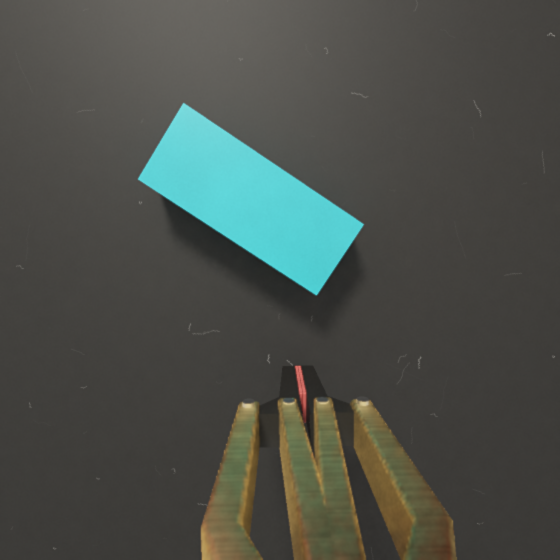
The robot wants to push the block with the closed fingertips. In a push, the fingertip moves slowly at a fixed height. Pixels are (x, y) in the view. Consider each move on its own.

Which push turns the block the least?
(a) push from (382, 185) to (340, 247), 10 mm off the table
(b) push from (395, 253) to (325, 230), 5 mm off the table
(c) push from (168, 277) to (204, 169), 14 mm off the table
(b)
